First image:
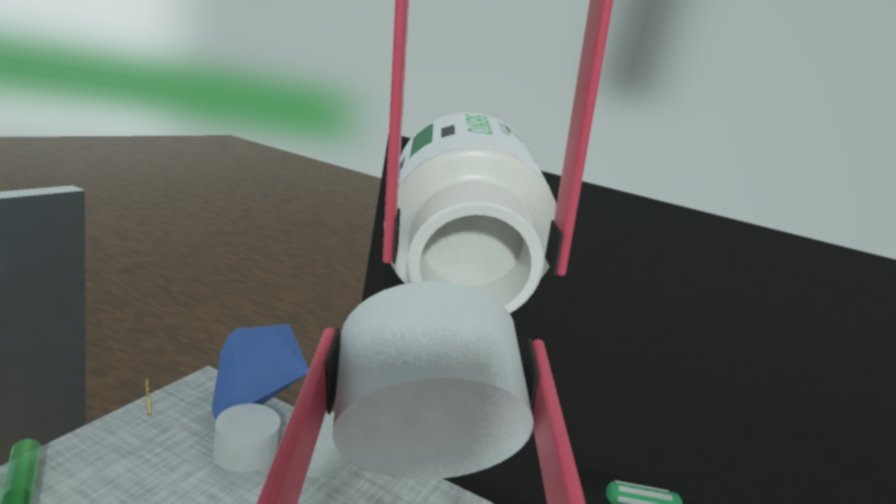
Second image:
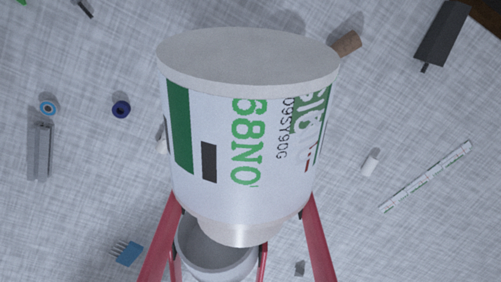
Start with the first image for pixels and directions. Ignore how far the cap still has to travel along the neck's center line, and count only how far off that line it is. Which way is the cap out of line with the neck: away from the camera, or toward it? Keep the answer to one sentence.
It is out of line away from the camera.
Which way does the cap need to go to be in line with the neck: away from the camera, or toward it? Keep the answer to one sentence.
It needs to go toward the camera.
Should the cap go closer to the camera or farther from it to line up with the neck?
Closer
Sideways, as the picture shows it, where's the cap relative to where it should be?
Too far left
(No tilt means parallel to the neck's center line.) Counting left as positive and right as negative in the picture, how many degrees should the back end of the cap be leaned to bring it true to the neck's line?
3°
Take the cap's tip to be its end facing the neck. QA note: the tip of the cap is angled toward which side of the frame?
Left
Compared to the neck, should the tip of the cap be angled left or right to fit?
Right.
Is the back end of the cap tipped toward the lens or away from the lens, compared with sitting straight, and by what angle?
Away from the lens, 17°
